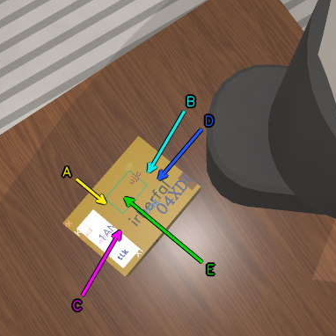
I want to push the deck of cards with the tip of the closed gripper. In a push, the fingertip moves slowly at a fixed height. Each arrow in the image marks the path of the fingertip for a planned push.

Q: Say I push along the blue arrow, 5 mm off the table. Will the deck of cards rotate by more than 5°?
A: No
